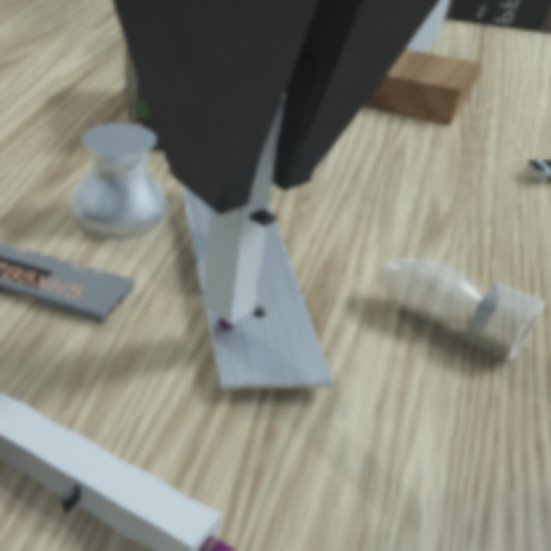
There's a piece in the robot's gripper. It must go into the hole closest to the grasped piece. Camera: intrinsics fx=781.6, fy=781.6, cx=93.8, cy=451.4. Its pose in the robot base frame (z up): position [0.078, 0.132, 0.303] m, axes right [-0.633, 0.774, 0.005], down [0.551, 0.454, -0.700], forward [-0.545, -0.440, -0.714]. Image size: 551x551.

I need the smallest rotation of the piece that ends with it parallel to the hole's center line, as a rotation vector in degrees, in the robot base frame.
[-1, -1, 0]

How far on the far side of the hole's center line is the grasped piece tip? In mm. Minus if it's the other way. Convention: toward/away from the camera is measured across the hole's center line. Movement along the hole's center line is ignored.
-8.0

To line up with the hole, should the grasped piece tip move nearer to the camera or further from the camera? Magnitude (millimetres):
further, 8.0 mm

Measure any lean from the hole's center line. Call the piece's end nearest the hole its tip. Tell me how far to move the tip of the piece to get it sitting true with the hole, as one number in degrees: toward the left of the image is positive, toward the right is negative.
2°

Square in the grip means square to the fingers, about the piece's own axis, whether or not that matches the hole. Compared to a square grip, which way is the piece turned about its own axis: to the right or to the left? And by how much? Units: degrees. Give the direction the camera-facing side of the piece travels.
Can't tell exactly from this view: probably between 3° left and 49° right. I'd look again from closer, or from another side.

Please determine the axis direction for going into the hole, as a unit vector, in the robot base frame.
[0.00, 0.00, -1.00]

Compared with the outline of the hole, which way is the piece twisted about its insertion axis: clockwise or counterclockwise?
It's twisted counterclockwise.

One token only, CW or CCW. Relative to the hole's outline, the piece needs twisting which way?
CW

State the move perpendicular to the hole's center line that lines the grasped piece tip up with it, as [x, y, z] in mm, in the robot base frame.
[-10.2, 2.7, 0.0]

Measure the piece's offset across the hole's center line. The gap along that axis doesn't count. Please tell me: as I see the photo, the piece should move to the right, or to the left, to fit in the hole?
To the right

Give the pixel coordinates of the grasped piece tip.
x=225, y=325

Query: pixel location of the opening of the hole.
x=258, y=311

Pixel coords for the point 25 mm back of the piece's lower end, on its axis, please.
x=236, y=229

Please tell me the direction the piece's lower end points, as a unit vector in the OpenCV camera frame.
[0.03, 0.70, 0.71]

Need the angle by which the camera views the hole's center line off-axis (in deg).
56°

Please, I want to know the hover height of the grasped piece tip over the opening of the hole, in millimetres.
0.4 mm

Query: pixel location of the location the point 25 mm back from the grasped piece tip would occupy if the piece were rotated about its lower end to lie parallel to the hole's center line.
x=240, y=229

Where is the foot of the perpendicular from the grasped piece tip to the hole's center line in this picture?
x=258, y=309

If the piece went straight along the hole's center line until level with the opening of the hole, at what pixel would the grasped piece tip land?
x=225, y=326

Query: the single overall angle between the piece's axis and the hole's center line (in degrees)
2°
